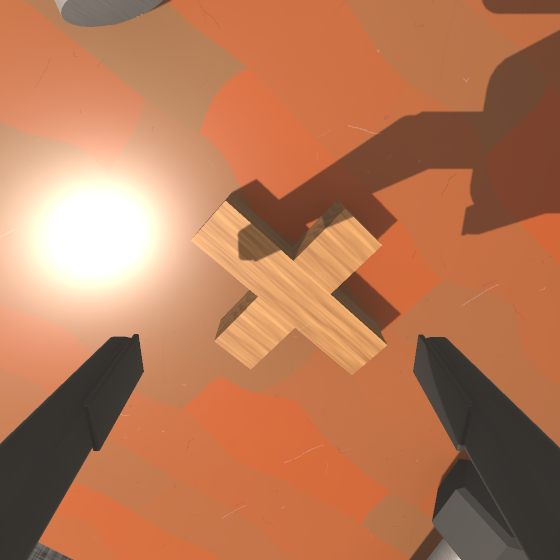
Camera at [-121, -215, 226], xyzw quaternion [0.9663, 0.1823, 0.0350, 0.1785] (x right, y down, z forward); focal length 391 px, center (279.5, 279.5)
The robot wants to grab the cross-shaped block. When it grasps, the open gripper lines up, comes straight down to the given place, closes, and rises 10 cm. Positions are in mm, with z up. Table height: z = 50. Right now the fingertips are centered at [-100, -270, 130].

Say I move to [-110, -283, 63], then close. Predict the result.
A finger hits the cross-shaped block on the way in.

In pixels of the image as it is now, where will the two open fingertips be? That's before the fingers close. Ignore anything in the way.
[161, 291] and [334, 291]

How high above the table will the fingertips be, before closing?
13 mm
